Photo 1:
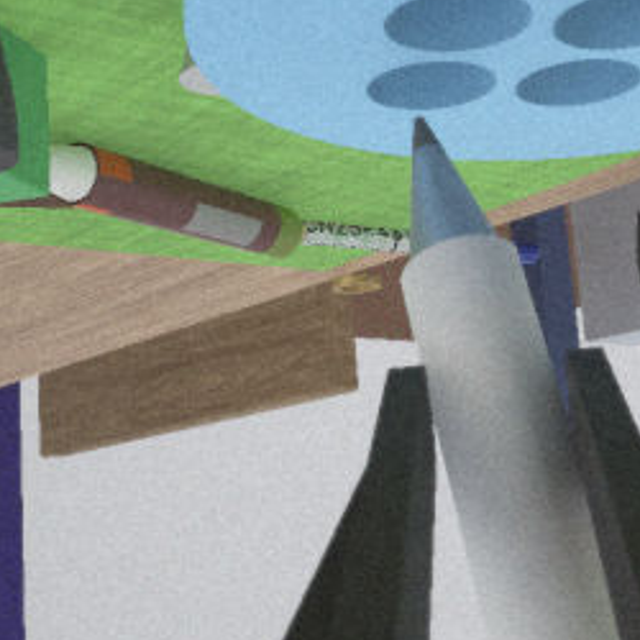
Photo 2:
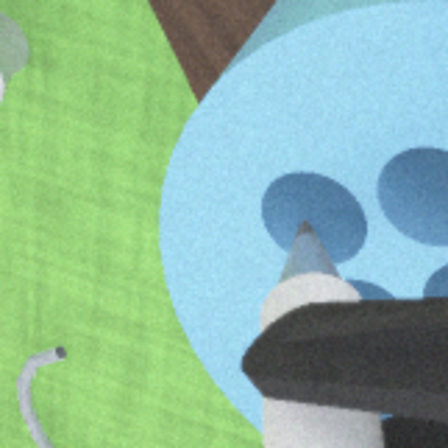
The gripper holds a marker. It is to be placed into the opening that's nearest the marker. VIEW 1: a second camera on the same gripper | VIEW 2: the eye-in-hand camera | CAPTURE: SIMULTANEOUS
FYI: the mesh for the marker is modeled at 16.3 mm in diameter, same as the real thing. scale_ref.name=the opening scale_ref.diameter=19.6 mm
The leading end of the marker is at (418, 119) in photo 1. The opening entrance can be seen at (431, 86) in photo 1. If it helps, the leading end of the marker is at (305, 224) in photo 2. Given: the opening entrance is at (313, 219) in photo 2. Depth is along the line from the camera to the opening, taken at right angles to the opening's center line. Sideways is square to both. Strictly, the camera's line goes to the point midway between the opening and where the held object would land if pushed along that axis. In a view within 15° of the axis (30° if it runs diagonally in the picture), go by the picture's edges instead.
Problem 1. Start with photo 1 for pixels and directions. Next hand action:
Swing the marker's rear end 8° to the left and 20° away from the viewer, pivoting on its leading end. Shift the marker 2.3 mm to the right and 2.0 mm away from the viewer. Then guide it straight in.
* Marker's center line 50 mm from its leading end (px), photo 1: (501, 423)
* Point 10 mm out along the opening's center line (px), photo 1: (437, 150)
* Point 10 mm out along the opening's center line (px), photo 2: (295, 252)
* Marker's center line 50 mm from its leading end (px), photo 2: (321, 416)
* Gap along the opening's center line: 5.7 mm
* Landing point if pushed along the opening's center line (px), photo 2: (315, 205)
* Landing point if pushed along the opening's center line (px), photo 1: (415, 83)
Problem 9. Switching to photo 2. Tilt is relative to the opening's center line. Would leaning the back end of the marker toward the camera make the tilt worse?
Yes
